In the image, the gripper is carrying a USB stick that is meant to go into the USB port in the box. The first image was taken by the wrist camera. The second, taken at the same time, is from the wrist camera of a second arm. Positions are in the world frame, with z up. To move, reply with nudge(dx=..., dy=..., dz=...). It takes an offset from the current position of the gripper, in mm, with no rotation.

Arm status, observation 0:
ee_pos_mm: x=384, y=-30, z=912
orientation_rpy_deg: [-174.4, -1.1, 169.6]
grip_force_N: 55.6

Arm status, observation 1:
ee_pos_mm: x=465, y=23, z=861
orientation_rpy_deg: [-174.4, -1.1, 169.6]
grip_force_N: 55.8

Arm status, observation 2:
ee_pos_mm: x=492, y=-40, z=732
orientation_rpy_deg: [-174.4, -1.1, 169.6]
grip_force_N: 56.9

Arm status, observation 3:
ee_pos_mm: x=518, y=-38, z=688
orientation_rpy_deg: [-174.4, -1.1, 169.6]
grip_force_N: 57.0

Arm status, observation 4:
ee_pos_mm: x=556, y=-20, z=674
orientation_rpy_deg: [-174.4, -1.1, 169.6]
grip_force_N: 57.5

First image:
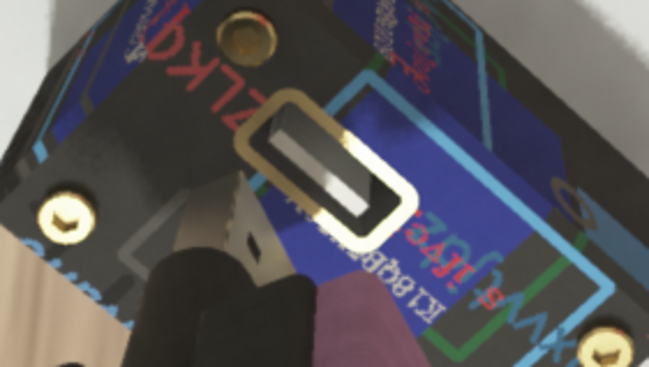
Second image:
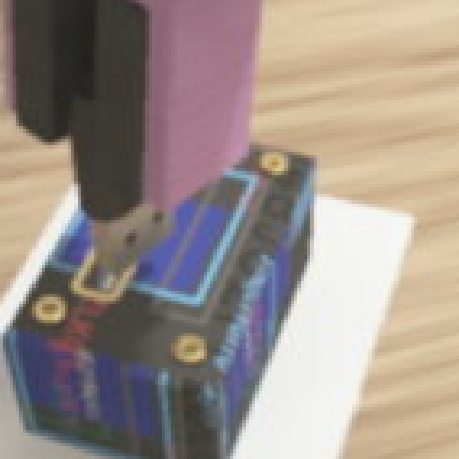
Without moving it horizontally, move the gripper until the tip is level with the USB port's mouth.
nudge(dx=0, dy=0, dz=-7)

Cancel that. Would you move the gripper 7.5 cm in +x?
nudge(dx=75, dy=0, dz=0)

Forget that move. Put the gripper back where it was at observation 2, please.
nudge(dx=-64, dy=-20, dz=58)
